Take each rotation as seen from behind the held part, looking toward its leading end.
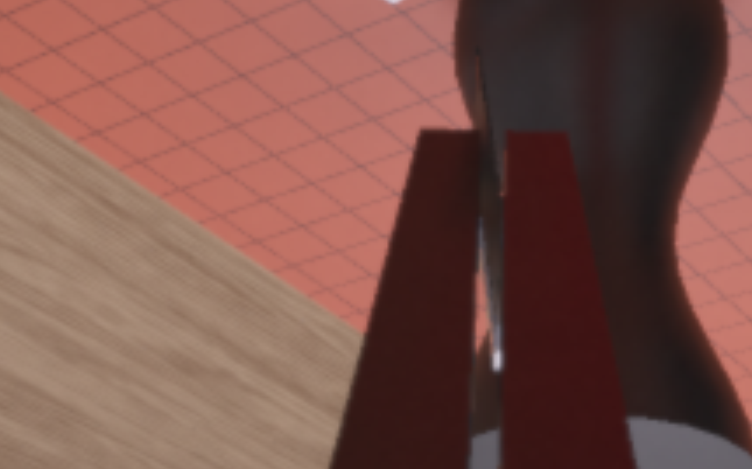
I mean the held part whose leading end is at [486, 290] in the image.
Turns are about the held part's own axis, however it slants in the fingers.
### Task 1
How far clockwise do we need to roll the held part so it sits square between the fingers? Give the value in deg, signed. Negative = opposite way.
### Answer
9
